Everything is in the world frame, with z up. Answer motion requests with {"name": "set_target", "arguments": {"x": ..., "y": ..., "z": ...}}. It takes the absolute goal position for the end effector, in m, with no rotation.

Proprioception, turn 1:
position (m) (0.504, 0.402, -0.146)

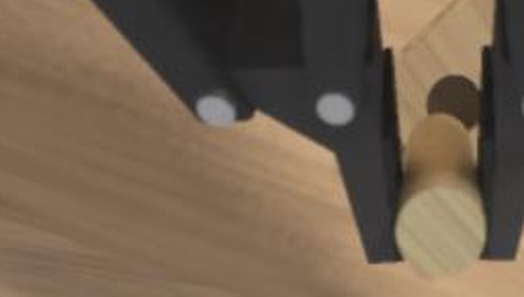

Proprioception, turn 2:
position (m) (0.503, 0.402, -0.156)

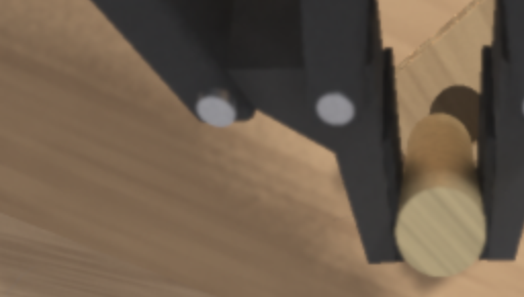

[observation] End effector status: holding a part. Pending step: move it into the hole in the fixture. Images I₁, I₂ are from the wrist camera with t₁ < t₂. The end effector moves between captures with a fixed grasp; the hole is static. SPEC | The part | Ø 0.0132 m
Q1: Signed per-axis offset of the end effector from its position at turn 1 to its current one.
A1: (-0.001, 0.000, -0.010)

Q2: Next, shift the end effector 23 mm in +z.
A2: {"name": "set_target", "arguments": {"x": 0.503, "y": 0.402, "z": -0.133}}
